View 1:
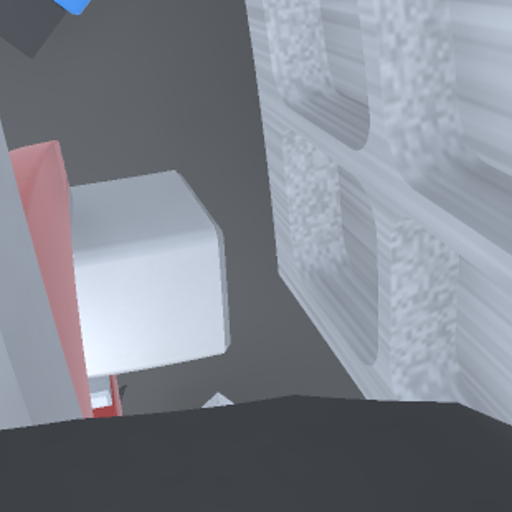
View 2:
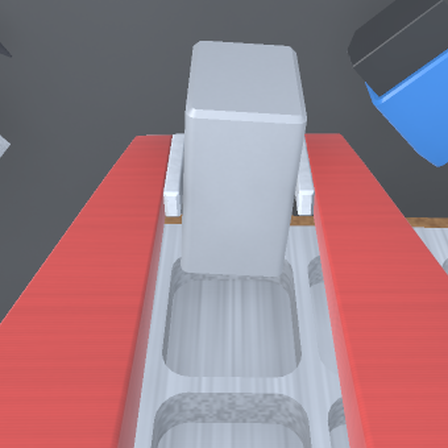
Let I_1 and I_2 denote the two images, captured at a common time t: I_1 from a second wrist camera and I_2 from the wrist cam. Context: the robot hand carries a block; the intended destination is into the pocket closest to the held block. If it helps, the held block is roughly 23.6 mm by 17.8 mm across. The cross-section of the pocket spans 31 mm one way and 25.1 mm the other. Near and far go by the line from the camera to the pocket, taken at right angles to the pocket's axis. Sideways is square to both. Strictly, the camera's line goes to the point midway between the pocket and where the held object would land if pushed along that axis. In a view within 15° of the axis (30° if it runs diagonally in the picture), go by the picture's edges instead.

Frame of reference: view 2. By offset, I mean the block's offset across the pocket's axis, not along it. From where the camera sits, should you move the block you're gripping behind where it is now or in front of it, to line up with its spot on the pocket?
In front
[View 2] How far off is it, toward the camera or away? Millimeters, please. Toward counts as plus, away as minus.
-5 mm
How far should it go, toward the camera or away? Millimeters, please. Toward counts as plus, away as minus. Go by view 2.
+5 mm
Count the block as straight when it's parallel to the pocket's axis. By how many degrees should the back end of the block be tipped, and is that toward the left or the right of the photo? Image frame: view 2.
3°, toward the left.
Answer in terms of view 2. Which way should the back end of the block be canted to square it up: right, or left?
It should be canted left.
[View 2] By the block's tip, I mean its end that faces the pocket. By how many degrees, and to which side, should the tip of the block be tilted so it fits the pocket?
3° to the right
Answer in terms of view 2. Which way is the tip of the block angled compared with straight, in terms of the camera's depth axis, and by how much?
Away from the camera, 2°
